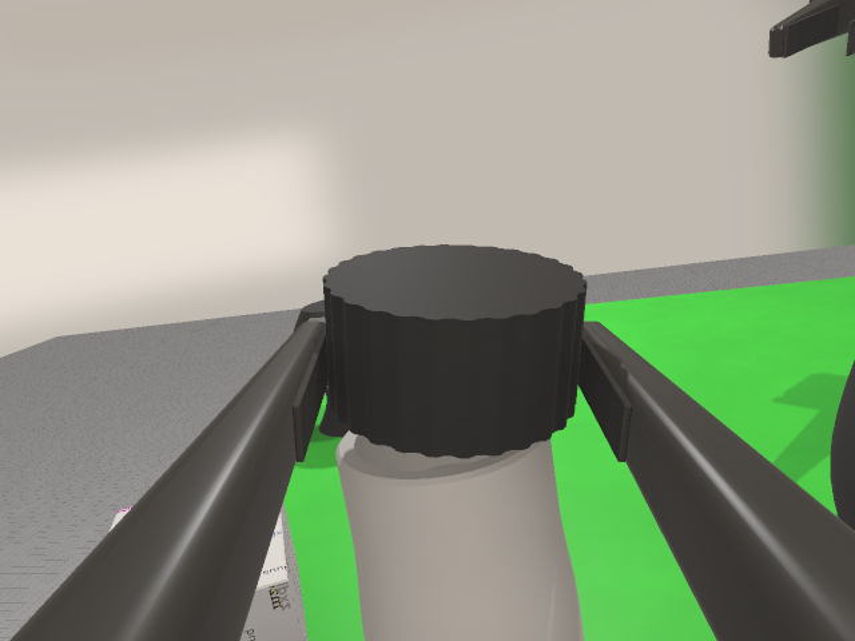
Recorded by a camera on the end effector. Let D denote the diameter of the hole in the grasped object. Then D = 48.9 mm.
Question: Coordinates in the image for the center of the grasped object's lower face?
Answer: (451, 391)

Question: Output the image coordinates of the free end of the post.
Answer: (440, 429)

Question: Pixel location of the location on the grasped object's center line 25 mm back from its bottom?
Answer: (453, 285)

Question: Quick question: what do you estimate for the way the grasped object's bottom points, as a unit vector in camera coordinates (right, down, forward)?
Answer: [0.00, 0.94, 0.34]

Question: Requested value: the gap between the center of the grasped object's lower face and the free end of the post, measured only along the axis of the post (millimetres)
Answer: 8 mm

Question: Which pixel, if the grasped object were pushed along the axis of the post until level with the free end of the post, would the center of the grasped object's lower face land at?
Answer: (456, 425)

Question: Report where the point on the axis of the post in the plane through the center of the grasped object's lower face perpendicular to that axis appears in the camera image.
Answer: (434, 396)

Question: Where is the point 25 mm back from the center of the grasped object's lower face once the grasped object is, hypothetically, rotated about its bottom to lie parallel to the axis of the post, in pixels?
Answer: (434, 283)

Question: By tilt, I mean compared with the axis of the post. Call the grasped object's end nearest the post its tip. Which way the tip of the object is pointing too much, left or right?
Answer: It points too much to the left.

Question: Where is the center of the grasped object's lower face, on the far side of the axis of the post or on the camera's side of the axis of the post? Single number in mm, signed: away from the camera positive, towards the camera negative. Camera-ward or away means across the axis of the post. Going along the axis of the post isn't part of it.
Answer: 1

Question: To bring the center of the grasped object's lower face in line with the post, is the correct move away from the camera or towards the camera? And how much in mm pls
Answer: towards, 1 mm

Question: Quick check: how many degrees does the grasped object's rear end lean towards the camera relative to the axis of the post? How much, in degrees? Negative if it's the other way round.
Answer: 7.5

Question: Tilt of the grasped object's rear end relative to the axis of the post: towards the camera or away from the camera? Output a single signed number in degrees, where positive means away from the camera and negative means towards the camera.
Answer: -7.5
